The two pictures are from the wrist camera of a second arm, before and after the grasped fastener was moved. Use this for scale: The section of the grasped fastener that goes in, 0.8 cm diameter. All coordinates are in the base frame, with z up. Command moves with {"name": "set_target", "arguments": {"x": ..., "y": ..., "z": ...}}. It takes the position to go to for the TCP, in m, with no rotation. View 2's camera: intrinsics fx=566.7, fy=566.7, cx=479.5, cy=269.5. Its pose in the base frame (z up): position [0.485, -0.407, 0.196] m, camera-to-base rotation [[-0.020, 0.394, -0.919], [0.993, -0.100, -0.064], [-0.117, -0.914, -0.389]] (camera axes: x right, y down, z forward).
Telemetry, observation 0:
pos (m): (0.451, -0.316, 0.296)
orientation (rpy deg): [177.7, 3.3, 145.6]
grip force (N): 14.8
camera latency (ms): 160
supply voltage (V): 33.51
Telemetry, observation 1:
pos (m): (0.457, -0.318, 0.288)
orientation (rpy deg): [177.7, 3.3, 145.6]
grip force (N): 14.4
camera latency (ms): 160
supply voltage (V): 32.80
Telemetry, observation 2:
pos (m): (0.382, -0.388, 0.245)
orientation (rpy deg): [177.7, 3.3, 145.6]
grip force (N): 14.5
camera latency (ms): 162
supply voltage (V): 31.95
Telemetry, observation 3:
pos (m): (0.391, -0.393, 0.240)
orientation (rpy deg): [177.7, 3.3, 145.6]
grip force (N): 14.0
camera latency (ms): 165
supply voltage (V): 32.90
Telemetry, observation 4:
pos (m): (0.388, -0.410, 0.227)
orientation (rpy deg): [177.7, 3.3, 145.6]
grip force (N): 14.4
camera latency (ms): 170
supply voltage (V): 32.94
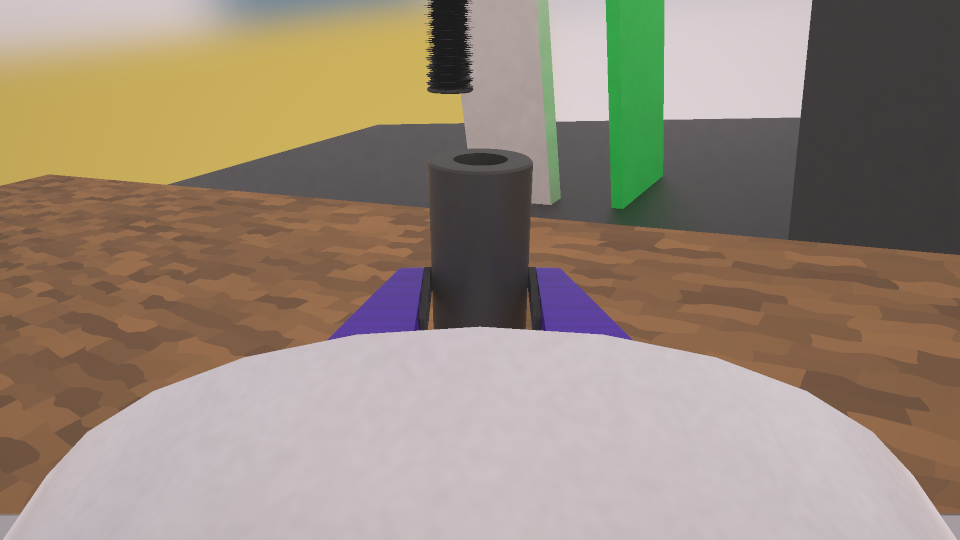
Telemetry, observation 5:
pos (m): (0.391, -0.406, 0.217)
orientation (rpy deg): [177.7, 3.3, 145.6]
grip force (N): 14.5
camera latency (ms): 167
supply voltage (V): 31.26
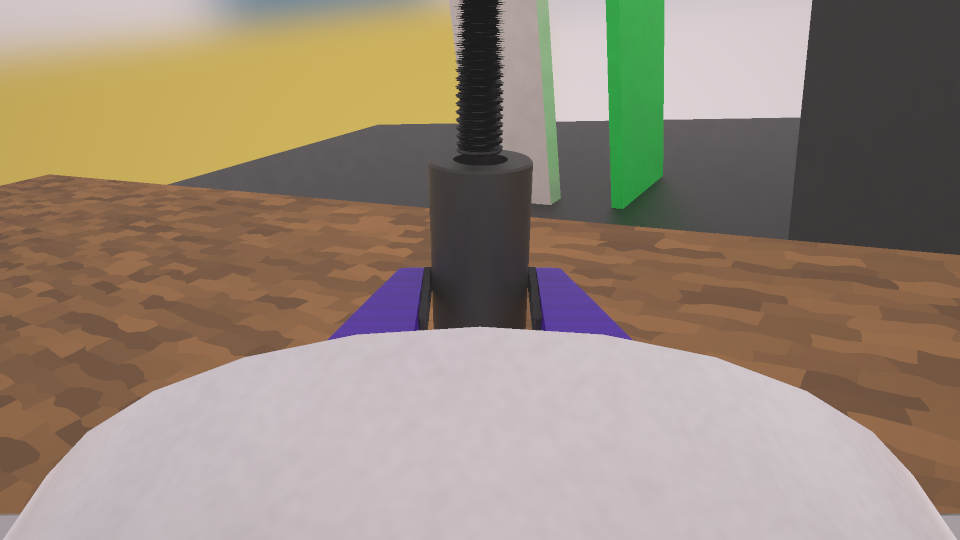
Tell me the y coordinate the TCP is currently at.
-0.406 m
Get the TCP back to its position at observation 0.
{"name": "set_target", "arguments": {"x": 0.451, "y": -0.316, "z": 0.296}}
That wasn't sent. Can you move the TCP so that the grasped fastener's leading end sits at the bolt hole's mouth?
{"name": "set_target", "arguments": {"x": 0.391, "y": -0.406, "z": 0.216}}
